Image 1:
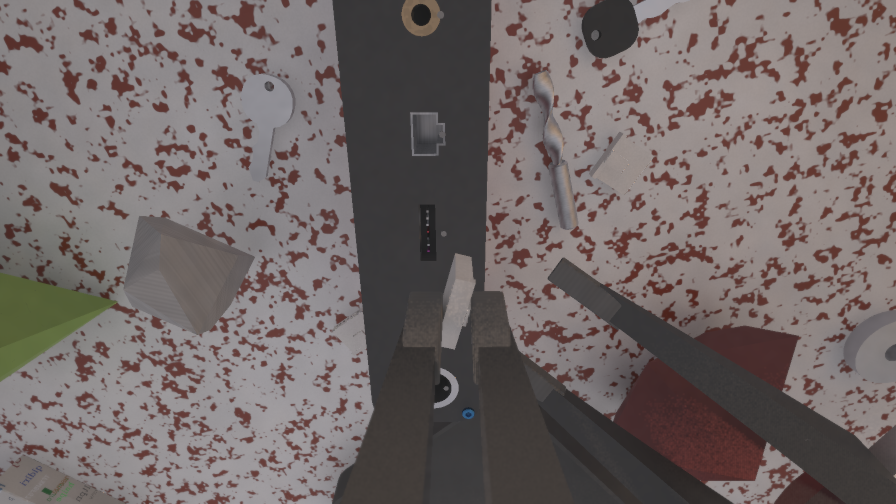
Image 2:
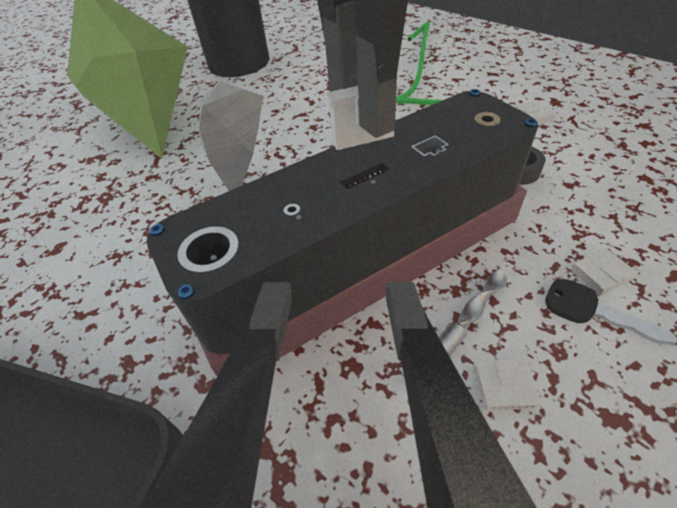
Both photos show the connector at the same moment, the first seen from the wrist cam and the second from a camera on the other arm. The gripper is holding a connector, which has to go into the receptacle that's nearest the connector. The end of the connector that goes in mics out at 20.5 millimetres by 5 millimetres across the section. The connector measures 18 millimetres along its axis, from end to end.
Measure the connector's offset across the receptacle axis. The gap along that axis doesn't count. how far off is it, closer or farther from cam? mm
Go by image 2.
closer, 11.6 mm
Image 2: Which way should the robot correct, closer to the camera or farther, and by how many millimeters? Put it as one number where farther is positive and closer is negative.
+11.6 mm
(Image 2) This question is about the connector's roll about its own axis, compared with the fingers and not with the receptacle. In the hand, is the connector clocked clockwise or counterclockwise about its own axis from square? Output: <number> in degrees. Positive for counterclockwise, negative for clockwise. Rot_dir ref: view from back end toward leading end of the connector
-15
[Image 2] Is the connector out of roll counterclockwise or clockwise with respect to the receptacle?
Clockwise
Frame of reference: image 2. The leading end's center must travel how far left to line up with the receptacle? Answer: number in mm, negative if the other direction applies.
-0.4
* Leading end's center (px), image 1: (454, 284)
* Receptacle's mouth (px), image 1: (427, 233)
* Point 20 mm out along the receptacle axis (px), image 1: (424, 257)
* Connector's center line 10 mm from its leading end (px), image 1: (454, 300)
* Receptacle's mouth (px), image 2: (365, 175)
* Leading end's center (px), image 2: (363, 139)
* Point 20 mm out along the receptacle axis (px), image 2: (364, 132)
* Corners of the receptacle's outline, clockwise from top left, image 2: (339, 181), (382, 162), (390, 169), (347, 189)
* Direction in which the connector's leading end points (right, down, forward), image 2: [0.06, 0.65, 0.76]
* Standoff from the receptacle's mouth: 24.5 mm
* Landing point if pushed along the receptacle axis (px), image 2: (364, 194)
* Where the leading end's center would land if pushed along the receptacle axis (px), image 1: (454, 251)
